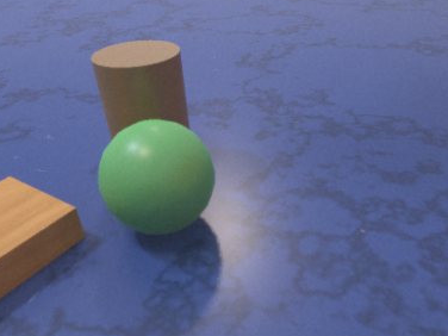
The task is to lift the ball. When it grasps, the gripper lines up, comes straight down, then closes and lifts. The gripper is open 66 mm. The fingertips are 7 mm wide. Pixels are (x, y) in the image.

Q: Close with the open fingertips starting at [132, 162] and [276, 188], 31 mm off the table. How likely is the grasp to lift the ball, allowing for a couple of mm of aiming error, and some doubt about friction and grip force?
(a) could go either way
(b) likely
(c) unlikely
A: c
